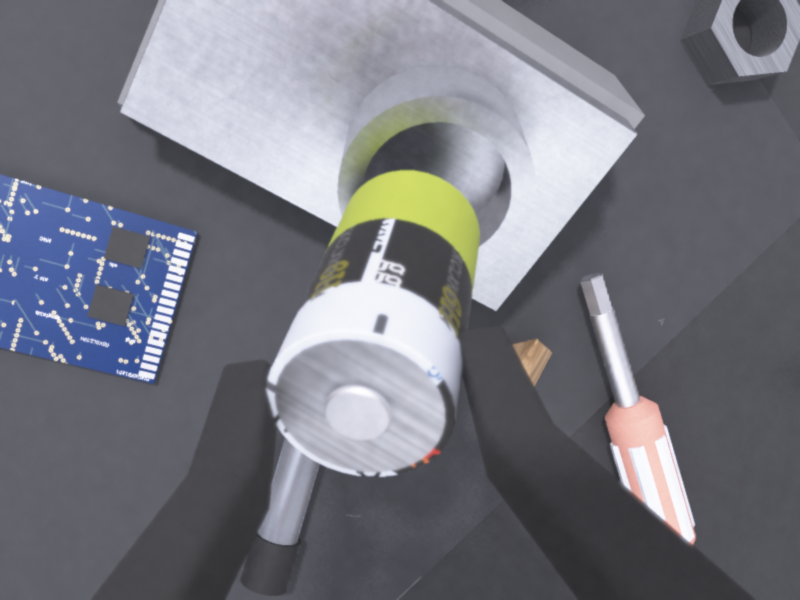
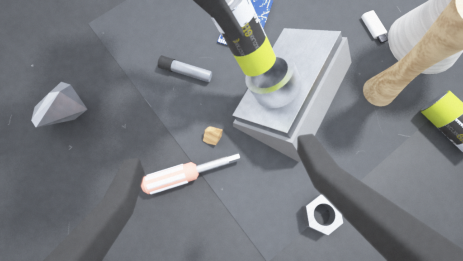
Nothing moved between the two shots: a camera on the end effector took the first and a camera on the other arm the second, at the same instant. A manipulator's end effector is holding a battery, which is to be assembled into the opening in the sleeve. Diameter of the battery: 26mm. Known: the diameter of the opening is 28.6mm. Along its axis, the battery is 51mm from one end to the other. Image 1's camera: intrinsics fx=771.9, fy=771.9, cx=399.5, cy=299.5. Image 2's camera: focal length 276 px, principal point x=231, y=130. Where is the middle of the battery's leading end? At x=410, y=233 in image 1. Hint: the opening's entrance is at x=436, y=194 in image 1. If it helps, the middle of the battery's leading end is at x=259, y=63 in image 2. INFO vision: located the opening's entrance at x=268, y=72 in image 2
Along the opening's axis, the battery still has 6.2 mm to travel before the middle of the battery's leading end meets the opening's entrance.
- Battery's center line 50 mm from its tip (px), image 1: x=358, y=410
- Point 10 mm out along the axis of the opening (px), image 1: x=438, y=217
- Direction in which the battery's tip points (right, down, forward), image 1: [0.15, -0.55, 0.82]
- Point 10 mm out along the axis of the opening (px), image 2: x=264, y=63
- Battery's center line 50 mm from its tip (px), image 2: x=227, y=3
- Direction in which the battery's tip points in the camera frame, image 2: [0.46, 0.58, 0.68]
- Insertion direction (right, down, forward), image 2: [0.45, 0.47, 0.76]
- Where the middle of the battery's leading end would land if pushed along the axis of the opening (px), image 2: x=262, y=69
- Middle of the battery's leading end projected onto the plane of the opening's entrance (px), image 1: x=410, y=218
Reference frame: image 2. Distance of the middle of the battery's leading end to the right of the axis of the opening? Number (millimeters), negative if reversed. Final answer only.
-3.3
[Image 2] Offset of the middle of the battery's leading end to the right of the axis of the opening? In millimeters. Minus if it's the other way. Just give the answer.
-3.3
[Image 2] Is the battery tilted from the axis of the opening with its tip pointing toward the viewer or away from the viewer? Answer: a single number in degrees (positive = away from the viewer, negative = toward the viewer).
-8
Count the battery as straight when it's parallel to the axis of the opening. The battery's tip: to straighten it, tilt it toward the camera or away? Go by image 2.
Away, by 8°.
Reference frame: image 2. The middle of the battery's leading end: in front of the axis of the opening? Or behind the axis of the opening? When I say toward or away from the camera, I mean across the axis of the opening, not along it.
Behind
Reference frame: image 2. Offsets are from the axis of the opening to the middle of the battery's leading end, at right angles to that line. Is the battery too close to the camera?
No.
